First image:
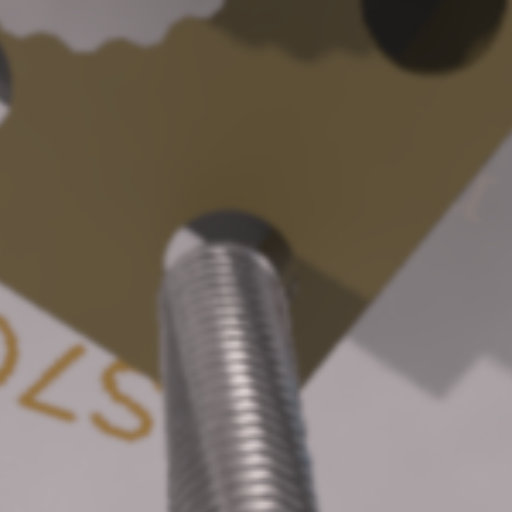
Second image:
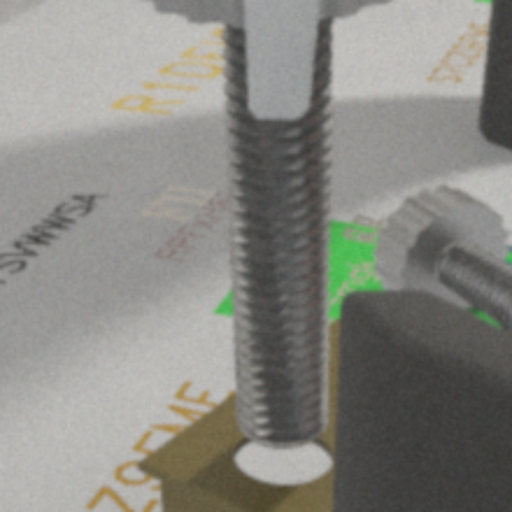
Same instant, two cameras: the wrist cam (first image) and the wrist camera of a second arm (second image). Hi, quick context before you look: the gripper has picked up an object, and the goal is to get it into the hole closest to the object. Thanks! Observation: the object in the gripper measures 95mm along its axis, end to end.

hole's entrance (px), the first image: (231, 274)
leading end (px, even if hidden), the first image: (221, 297)
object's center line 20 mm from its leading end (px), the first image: (229, 376)
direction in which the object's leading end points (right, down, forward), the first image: [-0.11, -0.63, 0.77]
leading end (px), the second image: (282, 421)
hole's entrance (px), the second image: (283, 454)
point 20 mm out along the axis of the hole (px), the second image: (286, 358)
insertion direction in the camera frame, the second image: [0.06, 0.86, 0.51]
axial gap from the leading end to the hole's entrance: 0.0064 m
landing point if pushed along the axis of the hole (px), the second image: (281, 451)
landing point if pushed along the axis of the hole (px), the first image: (224, 276)
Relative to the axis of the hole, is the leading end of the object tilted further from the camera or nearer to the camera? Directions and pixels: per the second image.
further
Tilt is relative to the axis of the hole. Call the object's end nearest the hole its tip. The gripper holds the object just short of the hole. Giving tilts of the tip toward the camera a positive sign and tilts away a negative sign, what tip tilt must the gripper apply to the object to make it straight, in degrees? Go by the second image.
+6°
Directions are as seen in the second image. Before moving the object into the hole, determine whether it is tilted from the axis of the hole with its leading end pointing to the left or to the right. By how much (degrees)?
right, 2°
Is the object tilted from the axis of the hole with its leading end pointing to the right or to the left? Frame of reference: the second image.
right
